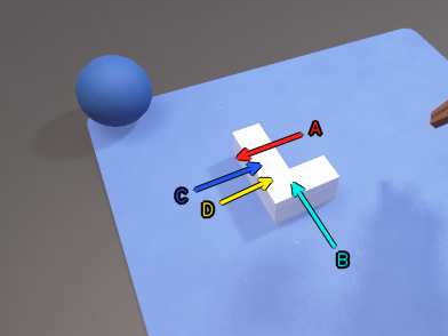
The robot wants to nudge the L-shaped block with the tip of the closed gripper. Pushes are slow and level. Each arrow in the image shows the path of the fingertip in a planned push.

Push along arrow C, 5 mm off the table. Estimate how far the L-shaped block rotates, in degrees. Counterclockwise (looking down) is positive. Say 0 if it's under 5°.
-37

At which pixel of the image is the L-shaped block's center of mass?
[279, 175]

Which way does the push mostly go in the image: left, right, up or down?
right

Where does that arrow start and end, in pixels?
From [195, 189] to [258, 165]
